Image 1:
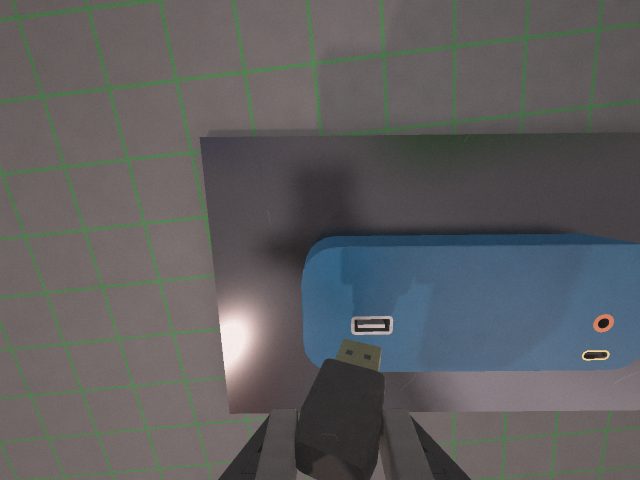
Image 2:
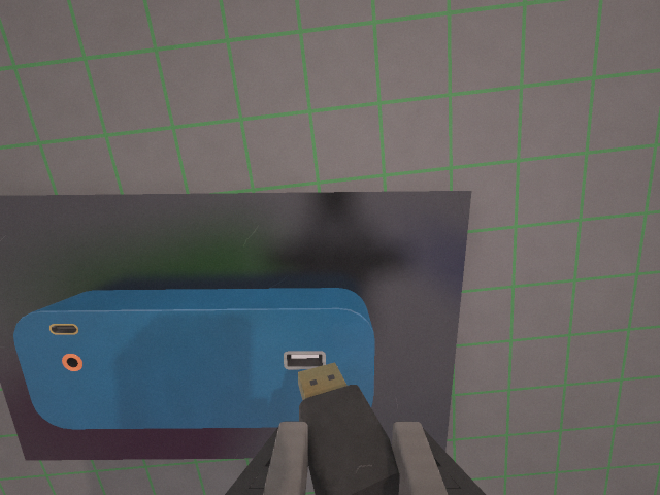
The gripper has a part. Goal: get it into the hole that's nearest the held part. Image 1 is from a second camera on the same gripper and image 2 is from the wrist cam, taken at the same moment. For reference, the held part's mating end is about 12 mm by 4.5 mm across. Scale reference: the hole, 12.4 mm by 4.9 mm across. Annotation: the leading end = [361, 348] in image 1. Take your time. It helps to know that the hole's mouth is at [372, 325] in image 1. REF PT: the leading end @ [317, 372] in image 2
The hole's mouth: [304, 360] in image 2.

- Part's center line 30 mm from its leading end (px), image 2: [360, 483]
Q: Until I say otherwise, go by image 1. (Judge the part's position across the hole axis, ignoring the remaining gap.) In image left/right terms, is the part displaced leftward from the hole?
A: Yes
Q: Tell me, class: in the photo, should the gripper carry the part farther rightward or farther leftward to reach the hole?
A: It should carry it farther rightward.
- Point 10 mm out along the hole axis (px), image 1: [378, 344]
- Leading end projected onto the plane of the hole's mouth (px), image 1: [357, 331]
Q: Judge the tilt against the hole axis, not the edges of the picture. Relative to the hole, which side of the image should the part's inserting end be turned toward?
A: Left
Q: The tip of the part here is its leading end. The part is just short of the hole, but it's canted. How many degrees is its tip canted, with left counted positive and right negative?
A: -19°
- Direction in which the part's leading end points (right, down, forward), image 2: [-0.35, -0.17, 0.92]
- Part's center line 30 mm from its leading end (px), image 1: [332, 451]
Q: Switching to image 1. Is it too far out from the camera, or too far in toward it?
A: Too far out from the camera, 0.9 mm.
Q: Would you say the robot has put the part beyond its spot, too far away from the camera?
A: Yes
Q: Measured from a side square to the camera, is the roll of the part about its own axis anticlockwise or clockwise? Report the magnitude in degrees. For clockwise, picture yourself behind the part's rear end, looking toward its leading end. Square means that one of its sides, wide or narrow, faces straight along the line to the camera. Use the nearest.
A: Anticlockwise, 12 deg
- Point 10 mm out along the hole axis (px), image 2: [300, 383]
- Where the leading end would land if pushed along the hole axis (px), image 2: [318, 354]
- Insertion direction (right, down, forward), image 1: [0.00, -0.19, 0.98]
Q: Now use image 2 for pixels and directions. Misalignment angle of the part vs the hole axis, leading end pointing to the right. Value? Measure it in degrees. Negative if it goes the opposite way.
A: -20
